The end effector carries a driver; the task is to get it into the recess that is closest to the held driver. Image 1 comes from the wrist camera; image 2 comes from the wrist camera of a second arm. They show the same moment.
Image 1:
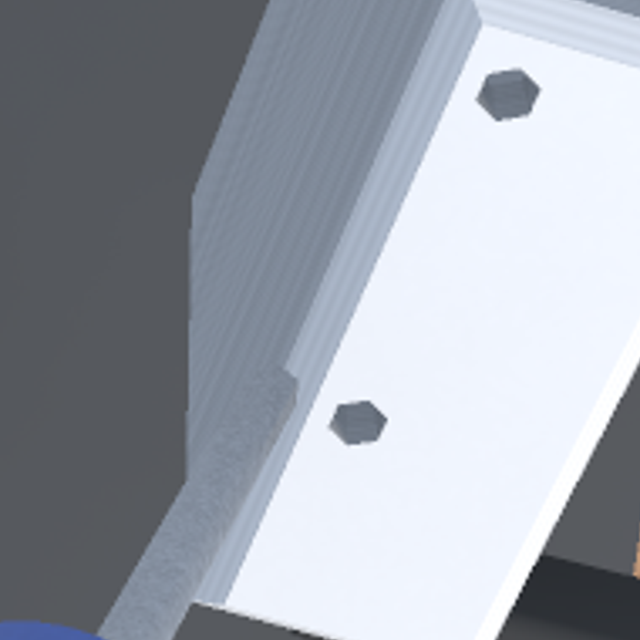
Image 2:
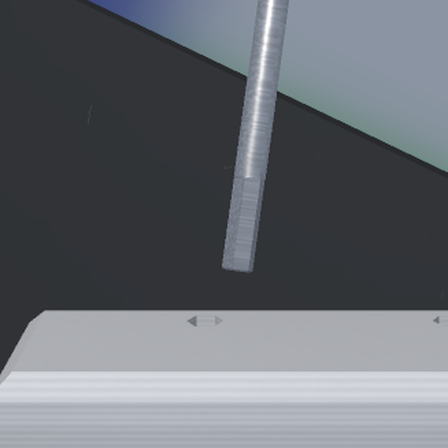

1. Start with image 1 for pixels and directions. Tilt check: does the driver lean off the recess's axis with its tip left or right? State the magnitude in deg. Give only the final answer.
13° right
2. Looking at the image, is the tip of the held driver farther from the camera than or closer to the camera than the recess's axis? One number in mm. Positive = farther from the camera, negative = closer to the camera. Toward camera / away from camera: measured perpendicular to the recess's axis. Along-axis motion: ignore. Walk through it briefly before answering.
Image 1: tip at [273, 387], recess at [357, 423]
Image 2: tip at [237, 270], recess at [205, 320]
Let g be the gap along the axis, d the offset away from image 1's camera, and s the offset to the right in image 1
s ≈ -5.0 mm
In image 1 it looks -2.4 mm out along the axis: 0.6 g + 0.8 d + 0.02 s = -2.4
In image 2 it looks 5.2 mm out along the axis: 0.94 g - 0.11 d - 0.33 s = 5.2
Solving: g = 3.2 mm, d = -5.2 mm
Answer: -5.2
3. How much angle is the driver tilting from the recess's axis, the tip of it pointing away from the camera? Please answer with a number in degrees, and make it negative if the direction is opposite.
13
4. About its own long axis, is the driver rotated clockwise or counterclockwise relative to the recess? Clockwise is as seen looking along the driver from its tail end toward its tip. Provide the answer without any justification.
Counterclockwise
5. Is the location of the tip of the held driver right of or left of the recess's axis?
Left
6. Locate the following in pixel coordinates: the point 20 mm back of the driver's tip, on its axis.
[195, 527]
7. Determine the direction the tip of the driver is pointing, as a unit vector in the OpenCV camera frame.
[0.34, -0.33, 0.88]
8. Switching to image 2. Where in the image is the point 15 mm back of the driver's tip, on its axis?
[255, 133]
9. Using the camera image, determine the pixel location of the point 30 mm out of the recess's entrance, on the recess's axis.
[202, 30]
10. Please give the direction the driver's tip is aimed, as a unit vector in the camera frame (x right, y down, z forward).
[-0.13, 0.98, -0.14]
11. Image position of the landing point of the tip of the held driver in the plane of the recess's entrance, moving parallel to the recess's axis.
[237, 299]
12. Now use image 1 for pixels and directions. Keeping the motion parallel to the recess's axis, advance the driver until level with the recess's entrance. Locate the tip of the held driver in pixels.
[273, 356]
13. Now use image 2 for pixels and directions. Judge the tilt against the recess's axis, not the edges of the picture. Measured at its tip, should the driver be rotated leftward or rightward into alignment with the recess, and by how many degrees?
Rightward, 8°
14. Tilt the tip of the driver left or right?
Right
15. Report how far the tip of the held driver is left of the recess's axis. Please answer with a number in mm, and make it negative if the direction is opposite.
-3.4
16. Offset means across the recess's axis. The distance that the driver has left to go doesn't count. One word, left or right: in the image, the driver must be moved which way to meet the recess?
left
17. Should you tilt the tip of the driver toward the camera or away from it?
away
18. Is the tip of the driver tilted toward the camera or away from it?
toward
